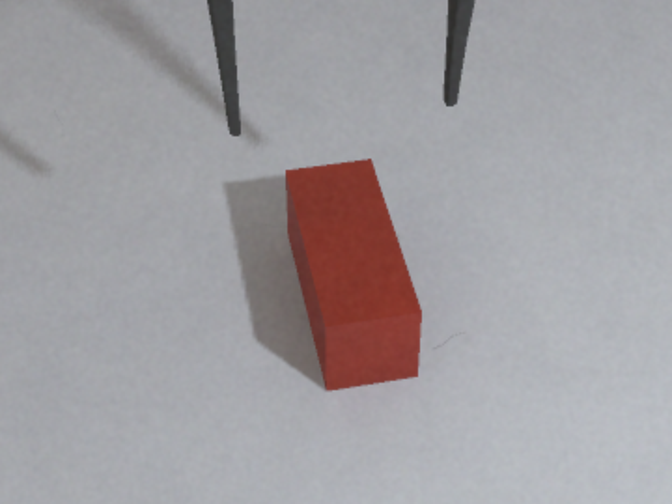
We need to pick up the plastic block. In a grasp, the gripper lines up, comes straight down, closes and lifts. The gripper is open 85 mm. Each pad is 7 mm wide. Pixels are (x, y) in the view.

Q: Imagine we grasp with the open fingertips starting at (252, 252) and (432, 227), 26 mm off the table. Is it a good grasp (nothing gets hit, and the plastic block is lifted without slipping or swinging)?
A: Yes
